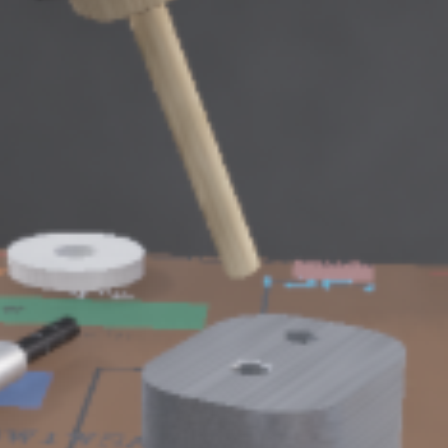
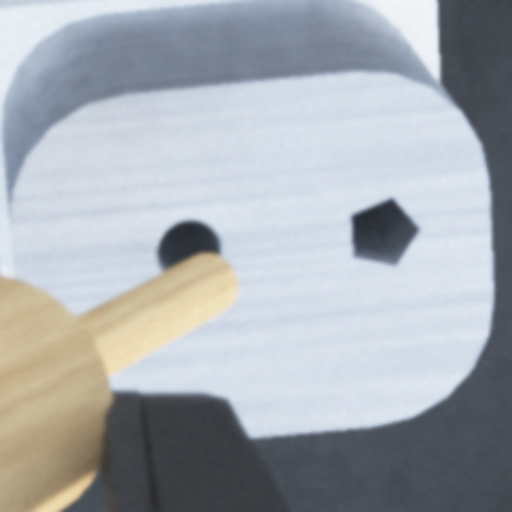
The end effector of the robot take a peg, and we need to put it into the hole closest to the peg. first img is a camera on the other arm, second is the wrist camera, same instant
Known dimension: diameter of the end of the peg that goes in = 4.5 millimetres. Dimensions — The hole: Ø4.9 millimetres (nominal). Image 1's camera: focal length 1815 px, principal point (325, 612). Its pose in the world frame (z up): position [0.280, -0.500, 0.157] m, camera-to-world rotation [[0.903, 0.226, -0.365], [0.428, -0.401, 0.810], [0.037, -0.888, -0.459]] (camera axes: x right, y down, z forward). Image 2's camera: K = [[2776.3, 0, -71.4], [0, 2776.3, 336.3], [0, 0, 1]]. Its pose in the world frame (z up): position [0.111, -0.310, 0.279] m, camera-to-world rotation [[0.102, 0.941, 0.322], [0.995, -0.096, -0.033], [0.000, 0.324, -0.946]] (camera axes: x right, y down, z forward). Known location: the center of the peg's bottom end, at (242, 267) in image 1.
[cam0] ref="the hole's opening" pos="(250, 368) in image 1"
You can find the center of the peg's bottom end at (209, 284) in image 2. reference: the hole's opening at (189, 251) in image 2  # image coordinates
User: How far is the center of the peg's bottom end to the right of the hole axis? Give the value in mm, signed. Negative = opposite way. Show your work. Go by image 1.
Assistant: Tip at (242, 267), hole at (250, 368)
Gap along the axis ≈ 13.4 mm
Pushed straight in, it lands at (240, 365)
Its miss has a component of 10.0 px left
Scale that way ≈ 7.55 px/mm
Offset = 10.0 / 7.55 = 1.3 mm
So: -1.3

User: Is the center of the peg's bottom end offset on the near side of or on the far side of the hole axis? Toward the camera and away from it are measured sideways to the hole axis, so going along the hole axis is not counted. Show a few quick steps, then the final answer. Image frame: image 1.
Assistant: Image 1: tip at (242, 267), hole at (250, 368)
Image 2: tip at (209, 284), hole at (189, 251)
Let g be the gap along the axis, d the offset away from image 1's camera, and s the offset to the right in image 1
s ≈ -1.3 mm
In image 1 it looks 12.9 mm out along the axis: 0.94 g + 0.34 d = 12.9
In image 2 it looks 0.7 mm across the axis (right is positive): 0.96 d + 0.27 s = 0.7
Solving: g = 13.3 mm, d = 1.1 mm
So: far side

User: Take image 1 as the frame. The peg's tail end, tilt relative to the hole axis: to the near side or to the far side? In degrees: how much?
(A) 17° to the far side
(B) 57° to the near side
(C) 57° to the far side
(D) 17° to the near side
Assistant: D

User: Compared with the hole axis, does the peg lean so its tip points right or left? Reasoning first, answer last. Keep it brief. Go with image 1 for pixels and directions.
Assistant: Tip at (242, 267)
30 mm back along its center line: (165, 61)
If it were straight, that would be at (246, 27)
The difference has a component of 79.3 px left
At about 8.36 px/mm, that's 79.3 / 8.36 = 9.5 mm
Its tail end leans asin(9.5 / 30) = 18° that way, so its tip points right
So: right
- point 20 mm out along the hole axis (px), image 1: (253, 219)
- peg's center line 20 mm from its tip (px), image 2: (111, 336)
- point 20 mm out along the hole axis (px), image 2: (214, 335)
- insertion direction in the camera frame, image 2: [0.00, -0.32, 0.95]
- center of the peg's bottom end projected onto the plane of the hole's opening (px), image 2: (192, 230)

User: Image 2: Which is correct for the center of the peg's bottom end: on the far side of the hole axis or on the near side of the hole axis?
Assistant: near side

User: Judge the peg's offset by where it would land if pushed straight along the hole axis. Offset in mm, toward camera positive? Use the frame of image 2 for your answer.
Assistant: 1.6 mm

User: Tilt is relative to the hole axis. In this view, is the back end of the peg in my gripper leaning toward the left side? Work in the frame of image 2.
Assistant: Yes

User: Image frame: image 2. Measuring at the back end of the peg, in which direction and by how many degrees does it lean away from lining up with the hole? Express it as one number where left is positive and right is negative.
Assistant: +21°

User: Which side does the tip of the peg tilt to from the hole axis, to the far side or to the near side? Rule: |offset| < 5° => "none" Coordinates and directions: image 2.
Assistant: far side

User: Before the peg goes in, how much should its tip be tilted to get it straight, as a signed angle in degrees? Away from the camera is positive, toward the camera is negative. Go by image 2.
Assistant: -14°
